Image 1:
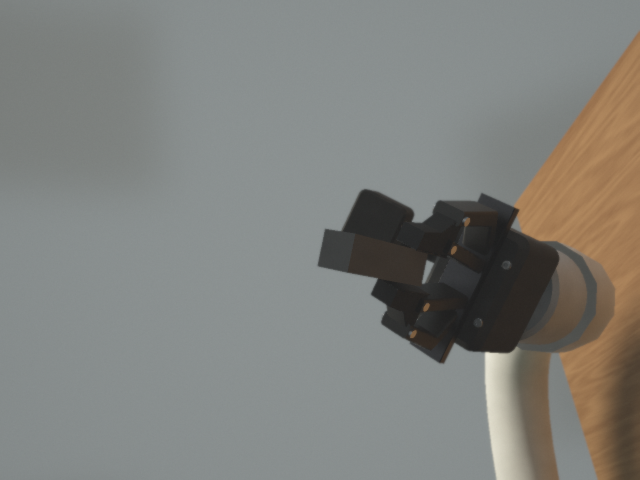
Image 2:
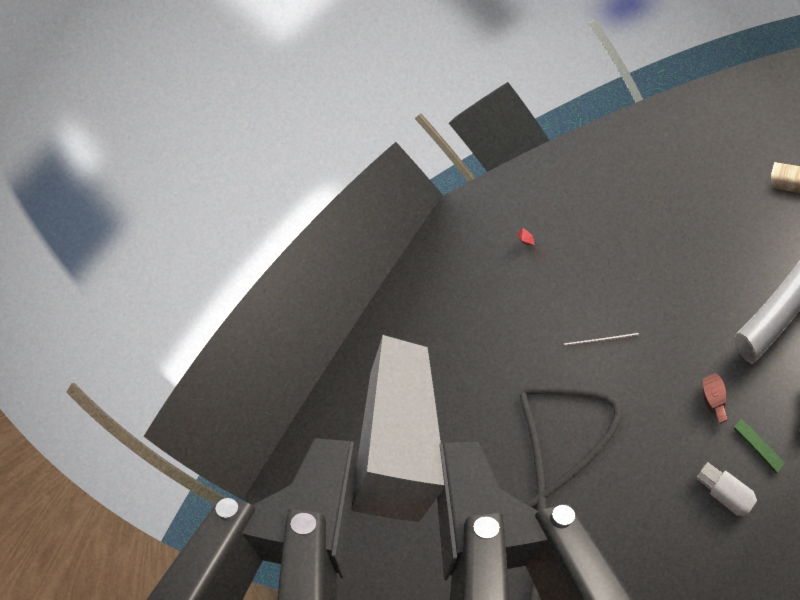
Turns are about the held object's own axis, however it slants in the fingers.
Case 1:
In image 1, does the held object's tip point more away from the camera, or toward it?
Toward

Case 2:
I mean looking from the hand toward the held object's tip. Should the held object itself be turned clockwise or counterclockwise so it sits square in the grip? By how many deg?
16° counterclockwise
